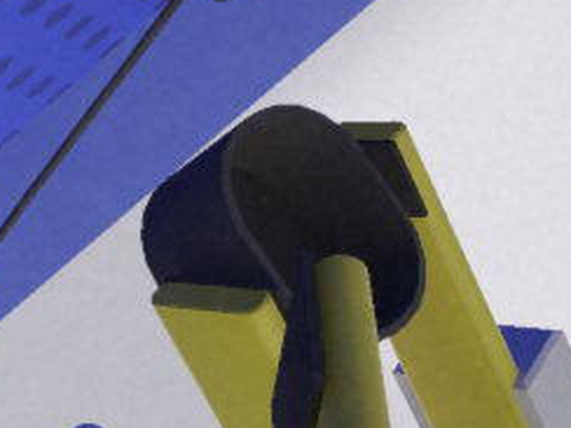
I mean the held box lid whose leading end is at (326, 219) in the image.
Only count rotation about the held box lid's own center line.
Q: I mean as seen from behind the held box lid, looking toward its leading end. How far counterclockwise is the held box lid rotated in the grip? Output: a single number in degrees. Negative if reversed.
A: 13
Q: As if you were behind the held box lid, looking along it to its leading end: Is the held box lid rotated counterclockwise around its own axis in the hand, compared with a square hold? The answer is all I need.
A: Yes
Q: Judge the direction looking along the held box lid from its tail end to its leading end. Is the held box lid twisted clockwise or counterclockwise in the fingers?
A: Counterclockwise
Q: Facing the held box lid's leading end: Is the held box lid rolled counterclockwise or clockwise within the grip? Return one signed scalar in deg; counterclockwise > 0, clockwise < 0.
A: -13
